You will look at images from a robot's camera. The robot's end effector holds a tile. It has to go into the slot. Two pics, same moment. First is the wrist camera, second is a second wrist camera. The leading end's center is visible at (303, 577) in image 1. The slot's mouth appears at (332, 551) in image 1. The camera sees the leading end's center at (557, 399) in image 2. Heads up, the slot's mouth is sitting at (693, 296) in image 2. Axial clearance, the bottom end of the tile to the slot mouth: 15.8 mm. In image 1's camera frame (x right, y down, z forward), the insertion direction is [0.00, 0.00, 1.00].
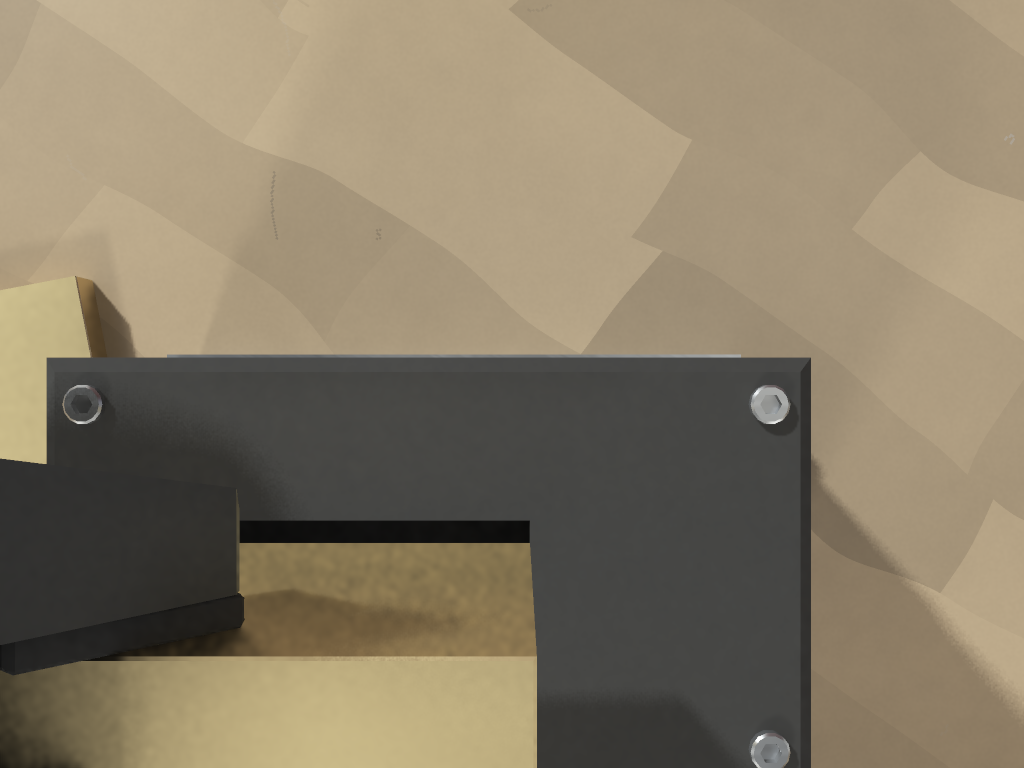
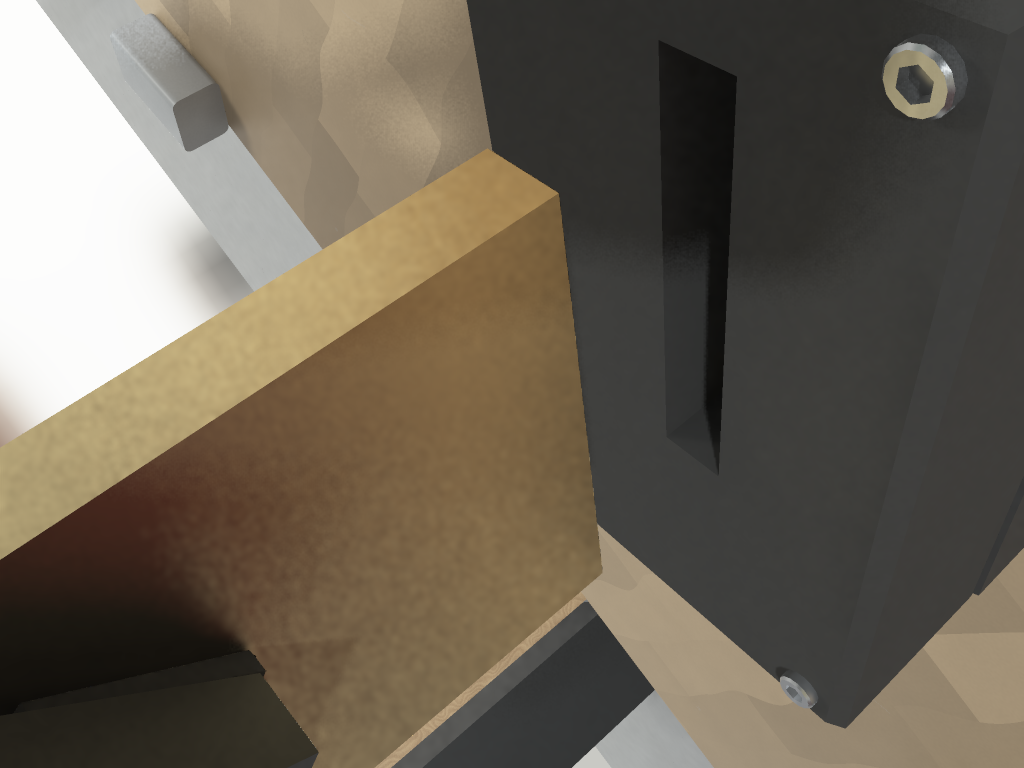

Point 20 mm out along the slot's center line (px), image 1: (294, 585)
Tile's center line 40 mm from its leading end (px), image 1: (165, 699)
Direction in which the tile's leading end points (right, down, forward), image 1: [0.00, 0.00, 1.00]
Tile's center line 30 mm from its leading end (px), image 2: (238, 639)
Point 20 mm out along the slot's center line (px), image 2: (518, 429)
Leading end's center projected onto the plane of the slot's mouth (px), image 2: (693, 296)
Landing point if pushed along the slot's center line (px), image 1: (332, 551)
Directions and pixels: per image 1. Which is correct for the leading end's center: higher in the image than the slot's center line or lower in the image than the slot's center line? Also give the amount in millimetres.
0.0 mm
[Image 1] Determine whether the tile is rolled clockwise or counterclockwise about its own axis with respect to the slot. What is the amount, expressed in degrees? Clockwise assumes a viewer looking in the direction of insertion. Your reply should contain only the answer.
0.0 degrees
